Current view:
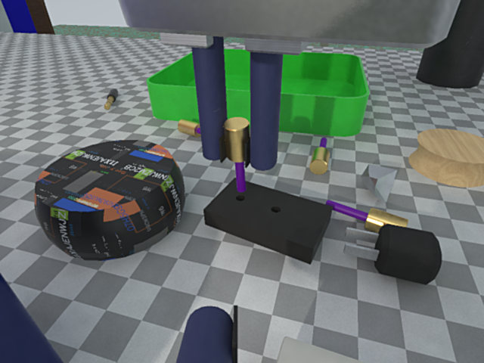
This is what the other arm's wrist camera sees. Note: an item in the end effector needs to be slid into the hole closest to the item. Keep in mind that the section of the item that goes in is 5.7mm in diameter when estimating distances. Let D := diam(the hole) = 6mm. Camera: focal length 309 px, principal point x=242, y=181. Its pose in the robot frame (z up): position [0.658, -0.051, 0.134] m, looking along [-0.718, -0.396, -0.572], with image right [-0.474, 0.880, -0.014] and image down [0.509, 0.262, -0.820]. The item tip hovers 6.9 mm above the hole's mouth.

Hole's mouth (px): x=240, y=198
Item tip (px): x=241, y=189
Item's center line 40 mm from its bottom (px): x=237, y=135
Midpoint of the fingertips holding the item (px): x=239, y=157
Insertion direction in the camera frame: [0.01, 0.82, 0.57]
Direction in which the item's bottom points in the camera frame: [0.06, 0.76, 0.65]
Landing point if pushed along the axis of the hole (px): x=241, y=198

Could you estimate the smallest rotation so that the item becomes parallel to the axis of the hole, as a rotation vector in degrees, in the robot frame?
[1, -6, 0]

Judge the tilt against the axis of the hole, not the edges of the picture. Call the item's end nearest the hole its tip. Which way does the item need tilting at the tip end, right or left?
Left

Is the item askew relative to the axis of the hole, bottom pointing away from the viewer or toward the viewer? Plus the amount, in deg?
Away, 6°

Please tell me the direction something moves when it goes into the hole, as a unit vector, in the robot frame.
[0.00, 0.00, -1.00]

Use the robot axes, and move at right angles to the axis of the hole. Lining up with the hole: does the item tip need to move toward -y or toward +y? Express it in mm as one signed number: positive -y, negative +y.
1

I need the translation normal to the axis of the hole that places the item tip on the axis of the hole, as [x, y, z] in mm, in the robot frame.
[0.2, -0.8, 0.0]
